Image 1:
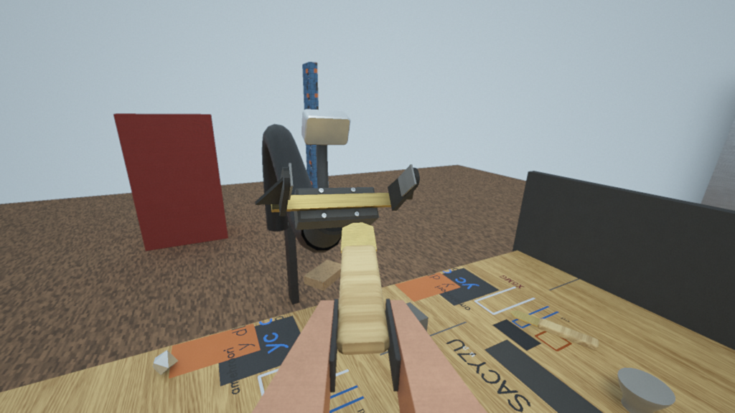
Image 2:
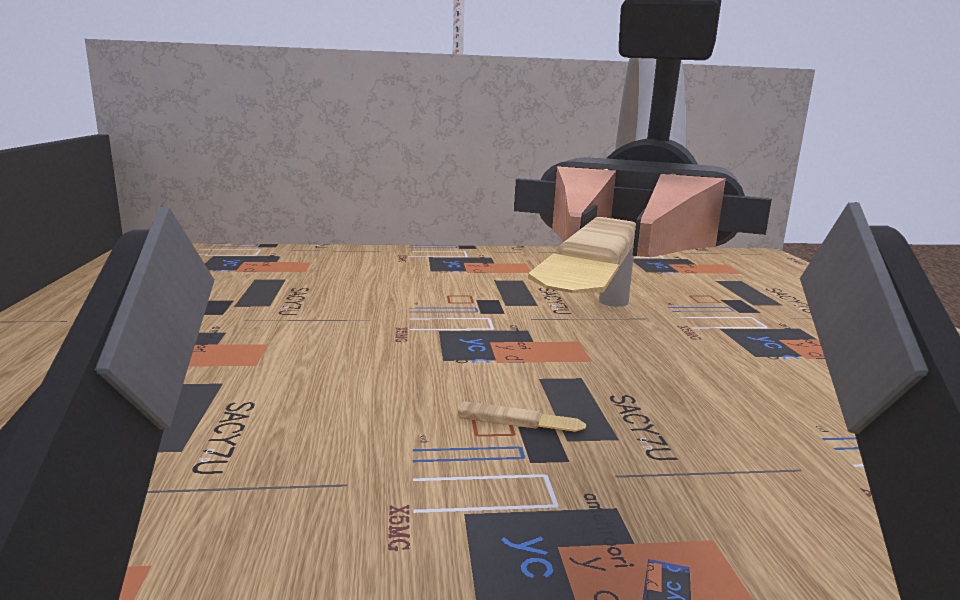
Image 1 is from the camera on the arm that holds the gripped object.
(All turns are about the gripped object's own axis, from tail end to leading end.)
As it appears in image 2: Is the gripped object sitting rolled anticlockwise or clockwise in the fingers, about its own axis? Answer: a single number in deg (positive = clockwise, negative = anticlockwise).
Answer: +3
